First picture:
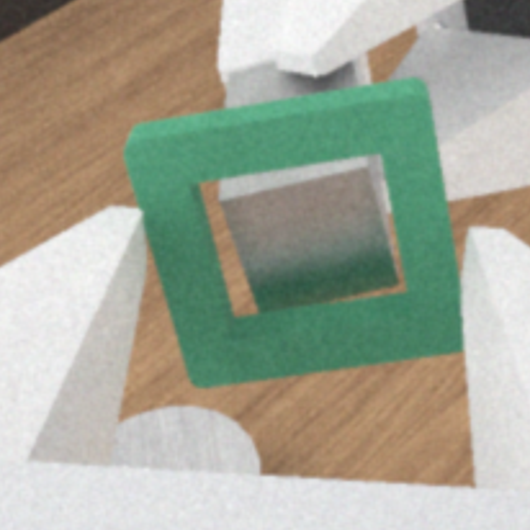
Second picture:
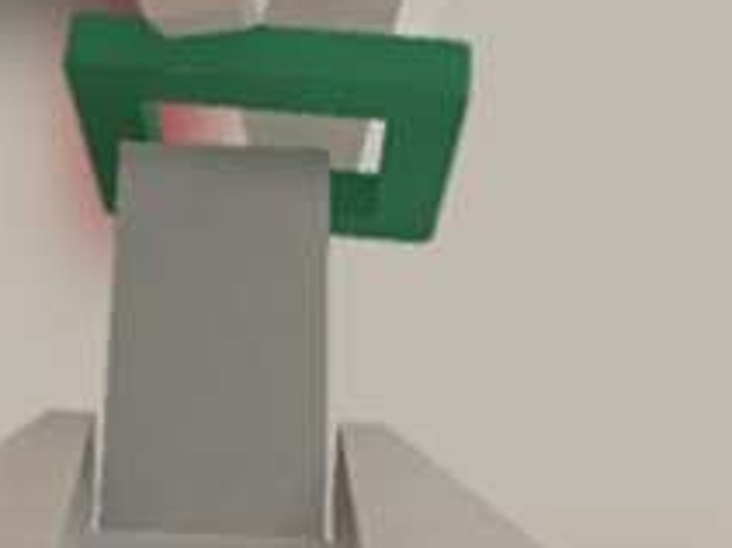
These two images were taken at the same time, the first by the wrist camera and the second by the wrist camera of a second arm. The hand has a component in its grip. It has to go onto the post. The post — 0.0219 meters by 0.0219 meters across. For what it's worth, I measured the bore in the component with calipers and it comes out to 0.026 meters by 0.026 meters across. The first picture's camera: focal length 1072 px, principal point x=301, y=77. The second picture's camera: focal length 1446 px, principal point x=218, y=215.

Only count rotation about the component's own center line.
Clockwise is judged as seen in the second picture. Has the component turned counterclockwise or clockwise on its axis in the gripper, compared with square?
clockwise

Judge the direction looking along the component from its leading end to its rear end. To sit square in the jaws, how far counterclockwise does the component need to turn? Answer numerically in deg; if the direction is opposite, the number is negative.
14

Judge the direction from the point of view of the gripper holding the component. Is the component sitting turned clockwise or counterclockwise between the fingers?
counterclockwise

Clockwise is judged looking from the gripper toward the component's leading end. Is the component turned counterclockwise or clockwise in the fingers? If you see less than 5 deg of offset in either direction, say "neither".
counterclockwise
